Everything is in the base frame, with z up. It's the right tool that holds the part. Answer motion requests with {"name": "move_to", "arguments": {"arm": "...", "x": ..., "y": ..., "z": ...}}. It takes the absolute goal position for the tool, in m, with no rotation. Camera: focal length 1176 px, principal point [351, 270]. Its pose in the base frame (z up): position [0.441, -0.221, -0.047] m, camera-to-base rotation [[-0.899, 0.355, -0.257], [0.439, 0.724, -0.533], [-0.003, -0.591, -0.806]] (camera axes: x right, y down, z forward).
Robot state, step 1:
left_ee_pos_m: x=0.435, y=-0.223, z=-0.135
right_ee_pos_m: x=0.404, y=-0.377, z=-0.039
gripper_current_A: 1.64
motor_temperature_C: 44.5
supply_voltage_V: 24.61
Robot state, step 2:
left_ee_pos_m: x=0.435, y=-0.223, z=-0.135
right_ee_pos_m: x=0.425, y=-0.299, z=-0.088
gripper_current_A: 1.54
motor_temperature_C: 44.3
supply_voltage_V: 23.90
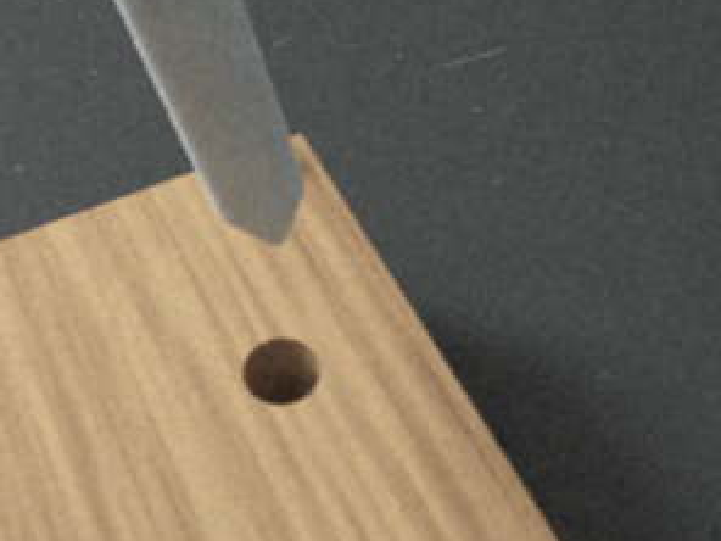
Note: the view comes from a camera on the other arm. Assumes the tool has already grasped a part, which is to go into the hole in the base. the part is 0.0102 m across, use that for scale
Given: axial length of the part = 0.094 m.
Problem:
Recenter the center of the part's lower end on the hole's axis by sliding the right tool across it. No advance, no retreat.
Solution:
{"name": "move_to", "arguments": {"arm": "right", "x": 0.425, "y": -0.302, "z": -0.088}}
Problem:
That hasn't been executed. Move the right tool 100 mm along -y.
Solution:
{"name": "move_to", "arguments": {"arm": "right", "x": 0.425, "y": -0.399, "z": -0.088}}
